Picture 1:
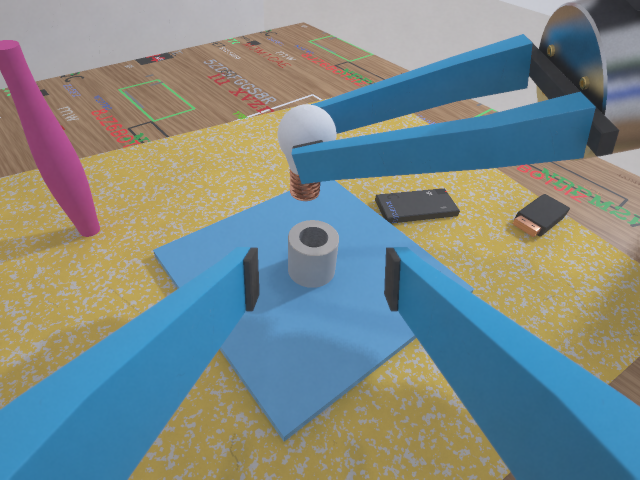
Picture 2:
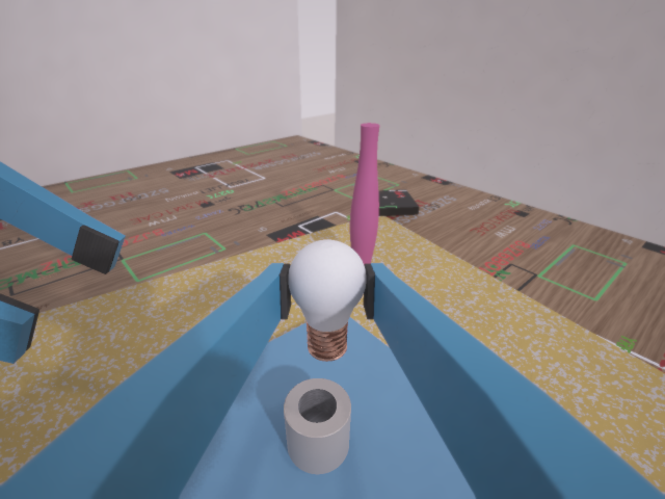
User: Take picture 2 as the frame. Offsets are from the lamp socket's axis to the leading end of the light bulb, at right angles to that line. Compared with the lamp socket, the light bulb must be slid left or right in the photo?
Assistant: Left
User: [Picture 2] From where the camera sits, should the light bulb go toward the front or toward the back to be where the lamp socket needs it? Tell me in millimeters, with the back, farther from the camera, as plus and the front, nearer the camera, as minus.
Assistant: -6 mm
